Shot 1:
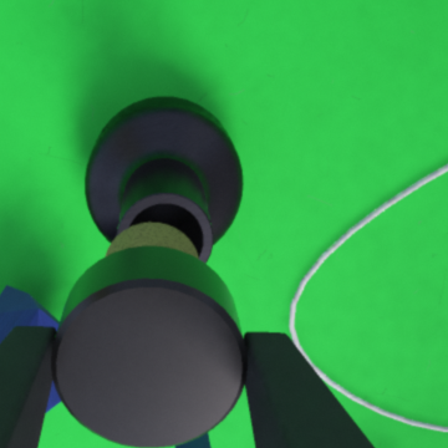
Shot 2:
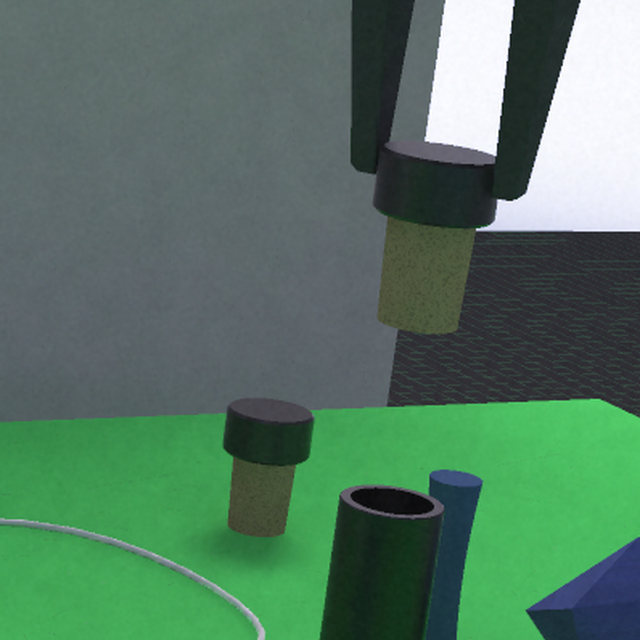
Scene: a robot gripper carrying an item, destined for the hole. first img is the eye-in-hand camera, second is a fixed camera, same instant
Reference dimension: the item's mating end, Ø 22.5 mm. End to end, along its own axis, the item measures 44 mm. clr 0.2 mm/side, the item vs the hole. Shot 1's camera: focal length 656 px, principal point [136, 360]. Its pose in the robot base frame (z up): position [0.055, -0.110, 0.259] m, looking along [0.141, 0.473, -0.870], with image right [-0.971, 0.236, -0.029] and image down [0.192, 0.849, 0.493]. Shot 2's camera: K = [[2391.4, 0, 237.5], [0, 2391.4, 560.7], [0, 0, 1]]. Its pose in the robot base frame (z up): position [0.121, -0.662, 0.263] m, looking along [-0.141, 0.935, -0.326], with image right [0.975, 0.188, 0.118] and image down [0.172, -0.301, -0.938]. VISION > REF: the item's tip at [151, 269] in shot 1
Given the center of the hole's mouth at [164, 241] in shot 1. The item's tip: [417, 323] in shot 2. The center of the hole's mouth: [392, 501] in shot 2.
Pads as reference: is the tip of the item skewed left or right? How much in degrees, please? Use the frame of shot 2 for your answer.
0°
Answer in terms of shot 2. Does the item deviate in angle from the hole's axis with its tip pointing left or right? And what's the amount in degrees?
0°
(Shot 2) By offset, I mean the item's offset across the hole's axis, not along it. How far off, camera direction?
12 mm too close to the camera.
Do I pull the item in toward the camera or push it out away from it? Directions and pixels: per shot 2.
Push it out away from the camera, 12 mm.
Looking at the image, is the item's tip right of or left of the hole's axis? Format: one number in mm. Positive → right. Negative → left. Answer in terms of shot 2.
0
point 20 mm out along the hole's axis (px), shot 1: [165, 266]
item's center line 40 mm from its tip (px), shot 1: [149, 359]
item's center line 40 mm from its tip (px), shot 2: [439, 169]
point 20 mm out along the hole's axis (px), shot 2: [402, 430]
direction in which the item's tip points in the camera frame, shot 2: [-0.12, 0.94, 0.33]
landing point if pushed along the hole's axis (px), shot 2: [388, 514]
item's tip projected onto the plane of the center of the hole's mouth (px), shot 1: [153, 201]
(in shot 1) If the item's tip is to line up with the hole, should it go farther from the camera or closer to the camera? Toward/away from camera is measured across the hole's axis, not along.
farther
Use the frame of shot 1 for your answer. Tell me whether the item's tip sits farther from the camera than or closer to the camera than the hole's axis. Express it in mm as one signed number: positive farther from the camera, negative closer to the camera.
-12
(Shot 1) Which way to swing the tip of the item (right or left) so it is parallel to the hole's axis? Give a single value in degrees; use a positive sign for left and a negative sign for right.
0
